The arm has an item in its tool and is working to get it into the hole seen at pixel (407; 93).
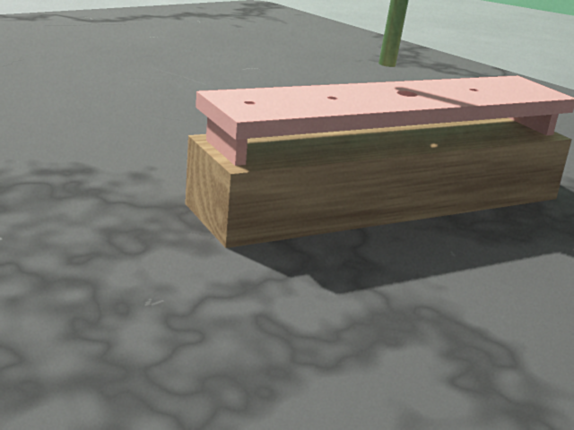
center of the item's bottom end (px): (387, 64)
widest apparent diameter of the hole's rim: 21 px
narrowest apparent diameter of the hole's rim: 5 px
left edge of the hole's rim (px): (396, 92)
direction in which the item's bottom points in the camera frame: [-0.14, 0.90, 0.42]
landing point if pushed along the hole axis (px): (384, 84)
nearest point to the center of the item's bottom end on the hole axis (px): (410, 73)
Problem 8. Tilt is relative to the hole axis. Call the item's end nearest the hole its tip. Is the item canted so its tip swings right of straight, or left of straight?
Left
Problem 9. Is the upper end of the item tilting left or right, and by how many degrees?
Right, 2.3 degrees
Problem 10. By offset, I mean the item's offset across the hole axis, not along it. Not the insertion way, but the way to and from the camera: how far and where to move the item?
7.0 mm closer to the camera
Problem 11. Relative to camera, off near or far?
Far
